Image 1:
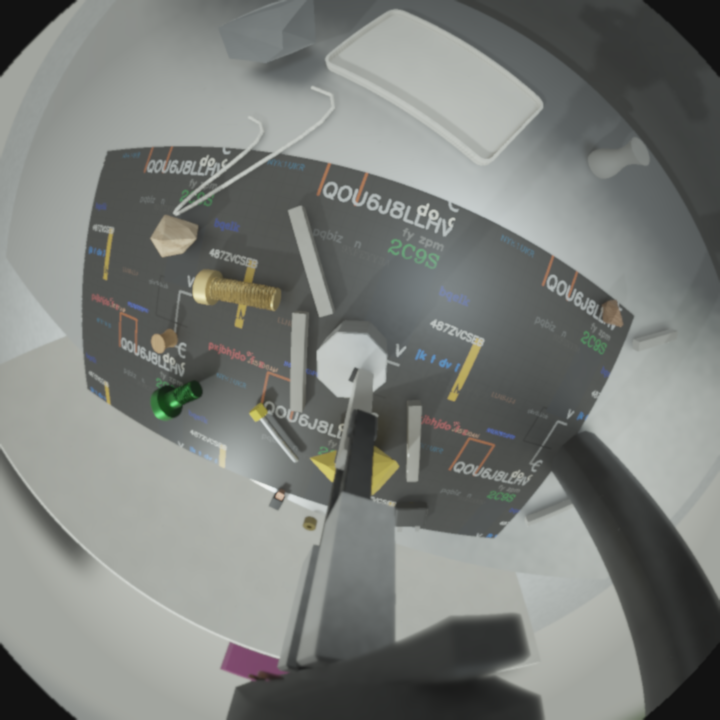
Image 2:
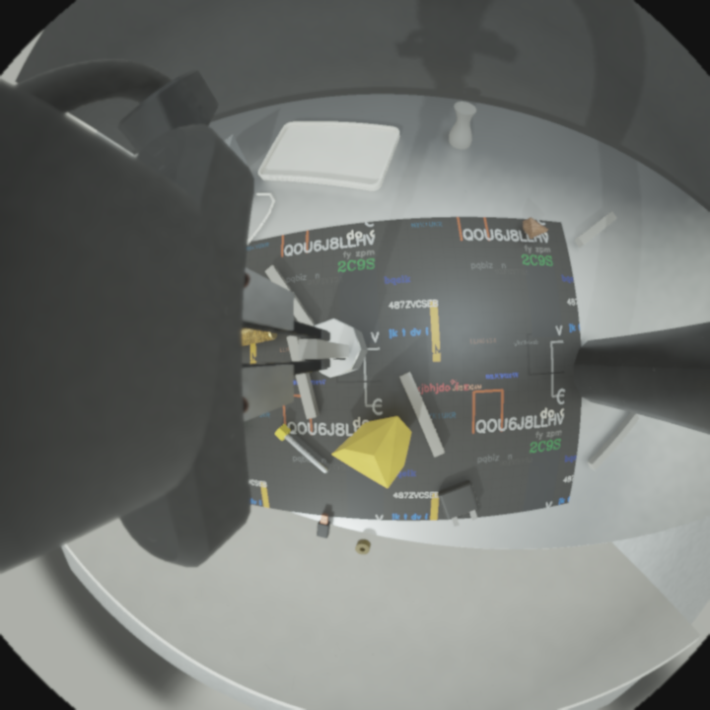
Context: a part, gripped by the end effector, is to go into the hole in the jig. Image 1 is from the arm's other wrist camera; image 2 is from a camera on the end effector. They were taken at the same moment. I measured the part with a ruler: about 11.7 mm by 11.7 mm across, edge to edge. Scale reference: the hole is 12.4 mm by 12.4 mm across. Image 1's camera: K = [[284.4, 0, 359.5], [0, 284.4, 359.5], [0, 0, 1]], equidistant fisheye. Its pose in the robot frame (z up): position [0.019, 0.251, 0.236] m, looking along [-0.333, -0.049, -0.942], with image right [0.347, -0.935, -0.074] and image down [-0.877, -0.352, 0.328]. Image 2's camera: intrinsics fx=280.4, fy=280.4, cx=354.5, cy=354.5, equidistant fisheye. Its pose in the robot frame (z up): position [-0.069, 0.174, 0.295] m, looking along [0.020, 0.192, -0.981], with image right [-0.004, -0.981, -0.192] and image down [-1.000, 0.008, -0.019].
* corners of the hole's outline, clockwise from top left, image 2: (333, 346), (346, 347), (345, 360), (332, 359)
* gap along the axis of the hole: 3 mm
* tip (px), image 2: (342, 351)
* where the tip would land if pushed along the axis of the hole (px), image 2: (343, 351)
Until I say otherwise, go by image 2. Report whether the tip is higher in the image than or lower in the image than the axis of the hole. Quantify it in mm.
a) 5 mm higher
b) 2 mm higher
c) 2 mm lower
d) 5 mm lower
b
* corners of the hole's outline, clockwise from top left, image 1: (354, 366), (369, 373), (362, 387), (347, 380)
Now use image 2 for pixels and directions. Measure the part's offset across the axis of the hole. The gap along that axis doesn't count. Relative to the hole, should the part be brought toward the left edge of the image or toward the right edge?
It should be brought toward the left edge.
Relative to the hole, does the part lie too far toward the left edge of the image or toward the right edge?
It lies too far toward the right edge.
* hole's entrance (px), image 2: (339, 353)
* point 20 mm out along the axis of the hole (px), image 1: (356, 388)
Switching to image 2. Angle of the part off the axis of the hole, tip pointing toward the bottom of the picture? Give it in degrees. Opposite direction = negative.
-1
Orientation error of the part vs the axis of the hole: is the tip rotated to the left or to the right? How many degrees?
left, 1 degree
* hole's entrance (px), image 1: (358, 377)
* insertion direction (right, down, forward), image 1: [0.07, -0.33, 0.94]
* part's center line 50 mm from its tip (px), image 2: (327, 350)
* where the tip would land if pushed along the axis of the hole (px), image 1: (364, 376)
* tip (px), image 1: (363, 377)
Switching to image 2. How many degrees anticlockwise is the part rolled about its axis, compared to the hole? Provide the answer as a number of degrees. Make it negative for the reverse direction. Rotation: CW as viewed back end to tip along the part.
3
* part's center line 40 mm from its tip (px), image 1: (359, 404)
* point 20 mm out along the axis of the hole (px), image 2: (333, 352)
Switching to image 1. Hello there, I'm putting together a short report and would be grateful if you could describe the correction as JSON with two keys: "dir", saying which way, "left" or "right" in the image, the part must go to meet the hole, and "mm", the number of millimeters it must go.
{"dir": "left", "mm": 4}
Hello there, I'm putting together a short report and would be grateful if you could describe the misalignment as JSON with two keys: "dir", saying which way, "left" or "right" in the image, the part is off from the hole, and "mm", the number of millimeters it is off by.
{"dir": "right", "mm": 4}
